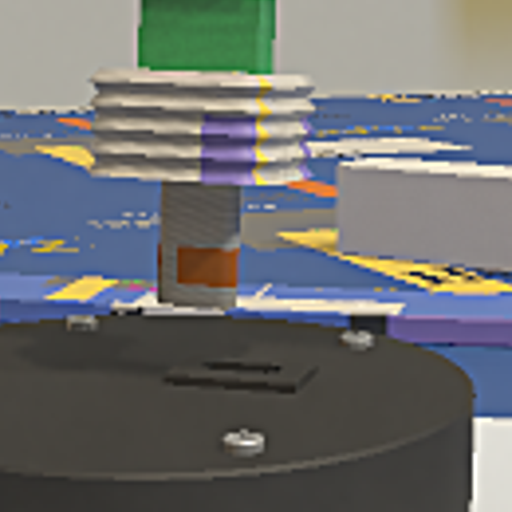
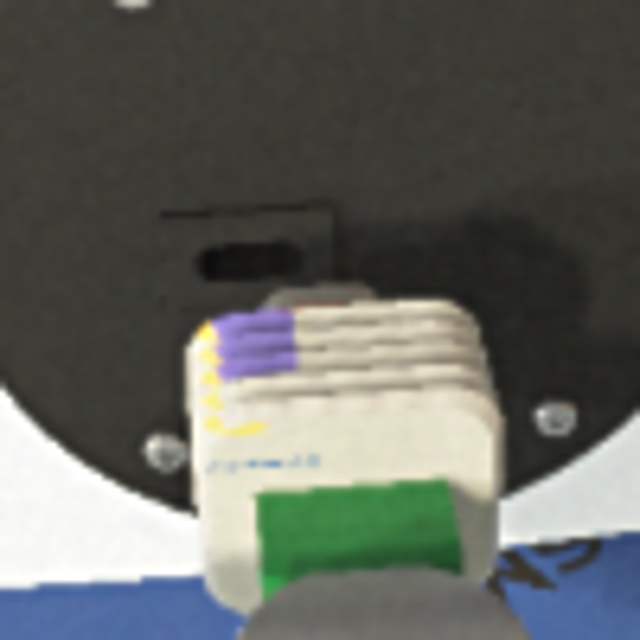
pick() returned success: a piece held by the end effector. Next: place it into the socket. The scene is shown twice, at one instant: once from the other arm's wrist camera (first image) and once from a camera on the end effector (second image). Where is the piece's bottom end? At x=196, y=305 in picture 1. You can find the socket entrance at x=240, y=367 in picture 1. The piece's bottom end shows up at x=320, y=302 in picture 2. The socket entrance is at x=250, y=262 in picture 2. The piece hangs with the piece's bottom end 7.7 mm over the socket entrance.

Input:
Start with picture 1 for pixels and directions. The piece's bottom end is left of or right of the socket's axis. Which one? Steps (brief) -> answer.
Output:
Tip at x=196, y=305, socket at x=240, y=367
Gap along the axis ≈ 7.7 mm
Pushed straight in, it lands at x=196, y=363
Its miss has a component of 44.6 px left
Scale that way ≈ 7.75 px/mm
Offset = 44.6 / 7.75 = 5.8 mm
Final answer: Left
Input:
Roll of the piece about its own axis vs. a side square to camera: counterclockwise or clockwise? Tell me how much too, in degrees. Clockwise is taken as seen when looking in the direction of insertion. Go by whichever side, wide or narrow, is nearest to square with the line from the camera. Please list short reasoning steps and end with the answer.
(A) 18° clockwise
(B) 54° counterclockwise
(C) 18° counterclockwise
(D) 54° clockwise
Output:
Across its tip, its midline runs from x=159, y=302 to x=233, y=309
Square to the camera, that would run from x=157, y=304 to x=235, y=307
So it's rolled about 18° clockwise
Final answer: A
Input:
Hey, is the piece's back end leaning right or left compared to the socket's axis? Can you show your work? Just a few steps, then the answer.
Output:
Tip at x=196, y=305
30 mm back along its center line: x=205, y=72
If it were straight, that would be at x=194, y=73
The difference has a component of 11.0 px right
At about 7.86 px/mm, that's 11.0 / 7.86 = 1.4 mm
Its back end leans asin(1.4 / 30) = 3° that way, so its tip points left
Final answer: Right
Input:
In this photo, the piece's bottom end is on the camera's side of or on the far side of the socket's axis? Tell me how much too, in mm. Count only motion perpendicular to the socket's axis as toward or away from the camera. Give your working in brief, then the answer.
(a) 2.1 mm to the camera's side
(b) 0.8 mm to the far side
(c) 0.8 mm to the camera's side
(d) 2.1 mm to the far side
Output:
Picture 1: tip at x=196, y=305, socket at x=240, y=367
Picture 2: tip at x=320, y=302, socket at x=250, y=262
Let g be the gap along the axis, d the offset away from picture 1's camera, and s the offset to the right in picture 1
s ≈ -5.8 mm
In picture 1 it looks 8.0 mm out along the axis: 0.97 g + 0.24 d = 8.0
In picture 2 it looks 4.8 mm out along the axis: 0.54 g + 0.82 d + 0.19 s = 4.8
Solving: g = 7.7 mm, d = 2.1 mm
Final answer: d
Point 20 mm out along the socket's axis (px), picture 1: x=240, y=213
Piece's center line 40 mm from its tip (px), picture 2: x=364, y=602
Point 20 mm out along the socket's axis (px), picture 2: x=268, y=379
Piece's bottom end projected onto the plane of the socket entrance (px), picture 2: x=312, y=260
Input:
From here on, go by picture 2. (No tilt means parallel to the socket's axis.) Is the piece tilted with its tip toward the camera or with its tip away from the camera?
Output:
It's tilted 3° with its tip toward the camera.
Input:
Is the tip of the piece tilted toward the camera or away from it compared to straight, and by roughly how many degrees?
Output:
Toward the camera, 3°
